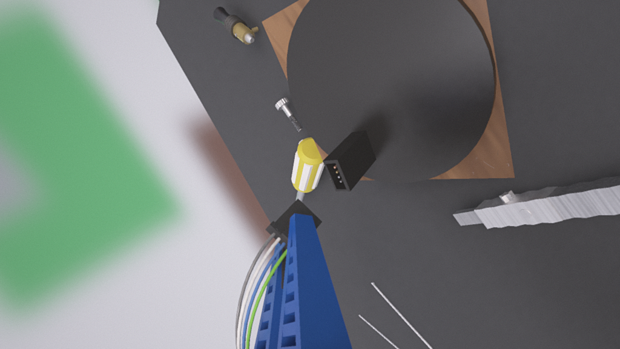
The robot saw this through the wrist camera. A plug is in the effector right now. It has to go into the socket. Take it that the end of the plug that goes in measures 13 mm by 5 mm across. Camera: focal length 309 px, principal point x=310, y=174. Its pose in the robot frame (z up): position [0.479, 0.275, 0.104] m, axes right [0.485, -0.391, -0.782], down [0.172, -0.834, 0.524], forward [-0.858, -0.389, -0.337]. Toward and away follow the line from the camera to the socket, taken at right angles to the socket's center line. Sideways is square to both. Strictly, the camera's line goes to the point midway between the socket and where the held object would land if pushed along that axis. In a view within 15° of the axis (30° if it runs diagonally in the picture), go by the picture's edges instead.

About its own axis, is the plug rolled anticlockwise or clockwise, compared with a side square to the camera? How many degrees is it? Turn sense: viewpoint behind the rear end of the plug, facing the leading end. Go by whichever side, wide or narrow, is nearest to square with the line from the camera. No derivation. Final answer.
clockwise, 3°

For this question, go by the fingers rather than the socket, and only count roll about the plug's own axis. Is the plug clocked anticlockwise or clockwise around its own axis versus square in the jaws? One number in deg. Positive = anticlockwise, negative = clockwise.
0

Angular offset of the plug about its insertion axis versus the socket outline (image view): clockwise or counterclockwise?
counterclockwise

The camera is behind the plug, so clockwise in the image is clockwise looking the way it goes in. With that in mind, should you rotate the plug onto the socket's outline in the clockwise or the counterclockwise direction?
Rotate it in the clockwise direction.

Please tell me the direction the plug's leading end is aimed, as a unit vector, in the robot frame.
[-0.36, 0.00, -0.93]

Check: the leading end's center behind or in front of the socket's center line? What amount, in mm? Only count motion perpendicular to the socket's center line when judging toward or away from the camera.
behind, 1 mm

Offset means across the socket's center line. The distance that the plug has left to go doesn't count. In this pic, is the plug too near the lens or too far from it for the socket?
Too far

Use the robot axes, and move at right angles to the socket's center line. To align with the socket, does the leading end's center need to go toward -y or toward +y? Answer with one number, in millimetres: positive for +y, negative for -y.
2

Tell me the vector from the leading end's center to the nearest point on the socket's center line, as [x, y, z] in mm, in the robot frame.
[0.1, 1.5, -0.1]

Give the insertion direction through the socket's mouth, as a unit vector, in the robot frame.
[-0.36, 0.00, -0.93]
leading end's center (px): x=307, y=212
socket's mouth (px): x=336, y=176
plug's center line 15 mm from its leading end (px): x=284, y=238
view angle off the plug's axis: 57°
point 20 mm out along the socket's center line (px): x=310, y=204
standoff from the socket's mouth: 23 mm
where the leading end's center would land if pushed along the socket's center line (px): x=337, y=179
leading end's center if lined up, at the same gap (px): x=306, y=209
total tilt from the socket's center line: 0°
